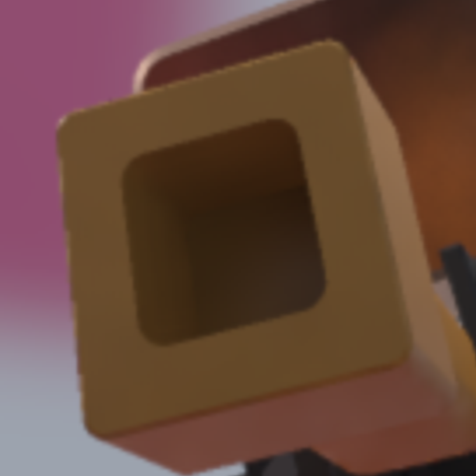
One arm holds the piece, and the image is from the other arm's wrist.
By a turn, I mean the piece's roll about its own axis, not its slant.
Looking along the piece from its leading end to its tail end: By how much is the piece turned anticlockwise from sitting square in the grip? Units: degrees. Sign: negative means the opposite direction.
-4
